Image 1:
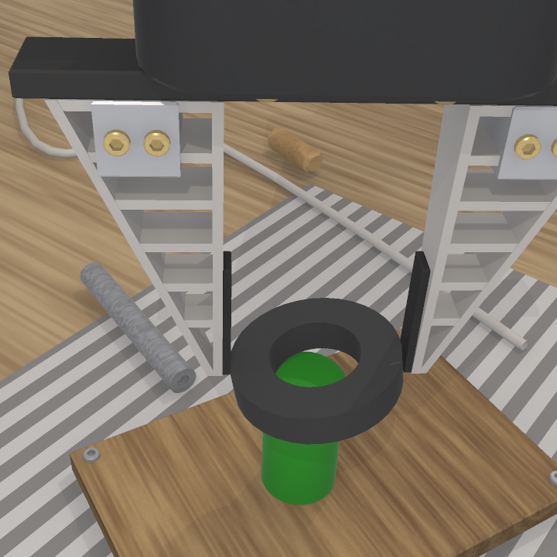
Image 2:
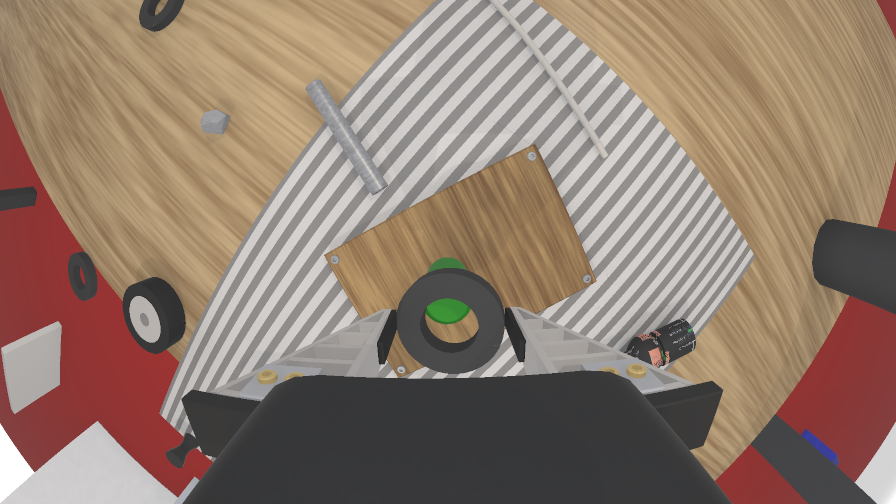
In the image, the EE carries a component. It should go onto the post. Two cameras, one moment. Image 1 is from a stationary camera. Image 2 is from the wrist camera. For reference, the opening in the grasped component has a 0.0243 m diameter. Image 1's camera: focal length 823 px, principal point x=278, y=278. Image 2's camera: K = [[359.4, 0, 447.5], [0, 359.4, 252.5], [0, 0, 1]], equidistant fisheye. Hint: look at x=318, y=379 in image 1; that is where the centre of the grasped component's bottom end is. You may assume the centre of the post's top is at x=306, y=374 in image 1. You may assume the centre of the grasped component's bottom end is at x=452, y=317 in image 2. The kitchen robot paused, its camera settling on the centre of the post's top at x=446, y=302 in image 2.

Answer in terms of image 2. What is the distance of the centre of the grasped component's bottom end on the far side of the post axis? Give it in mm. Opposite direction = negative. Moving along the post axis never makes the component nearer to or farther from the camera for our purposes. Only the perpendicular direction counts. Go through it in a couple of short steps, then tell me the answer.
Image 2: leading end at x=452, y=317, post at x=446, y=302
Image 1: leading end at x=318, y=379, post at x=306, y=374
Let g be the gap along the axis, d the offset away from image 2's camera, and s the offset to the right in image 2
s ≈ 2.6 mm
In image 2 it looks 6.8 mm out along the axis: 0.32 g + 0.95 d - 0.02 s = 6.8
In image 1 it looks -1.1 mm out along the axis: 0.73 g - 0.68 d + 0.08 s = -1.1
Solving: g = 3.8 mm, d = 5.9 mm
Final answer: 5.9

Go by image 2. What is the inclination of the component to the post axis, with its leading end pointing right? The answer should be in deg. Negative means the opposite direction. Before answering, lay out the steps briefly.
Leading end at x=452, y=317
10 mm back along its center line: x=448, y=326
If it were straight, that would be at x=452, y=326
The difference has a component of 4.0 px left
At about 2.46 px/mm, that's 4.0 / 2.46 = 1.6 mm
Its rear end leans asin(1.6 / 10) = 9° that way, so its leading end points right
Final answer: 9
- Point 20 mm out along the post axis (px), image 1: x=310, y=318
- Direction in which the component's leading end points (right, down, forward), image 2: [0.17, -0.20, 0.97]
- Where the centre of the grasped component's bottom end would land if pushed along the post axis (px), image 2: x=452, y=314
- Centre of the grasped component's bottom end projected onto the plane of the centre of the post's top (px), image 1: x=317, y=389
